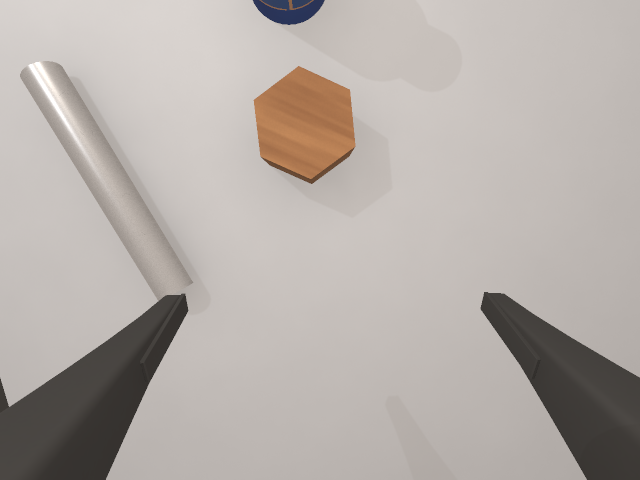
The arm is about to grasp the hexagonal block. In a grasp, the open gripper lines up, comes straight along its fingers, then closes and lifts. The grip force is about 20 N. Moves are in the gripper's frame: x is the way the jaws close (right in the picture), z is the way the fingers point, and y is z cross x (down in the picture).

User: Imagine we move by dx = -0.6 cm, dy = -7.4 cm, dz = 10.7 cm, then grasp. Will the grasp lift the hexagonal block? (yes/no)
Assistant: no

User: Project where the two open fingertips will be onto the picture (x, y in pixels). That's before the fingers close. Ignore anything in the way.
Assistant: (223, 43) and (404, 43)

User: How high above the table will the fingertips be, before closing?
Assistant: 4.0 cm
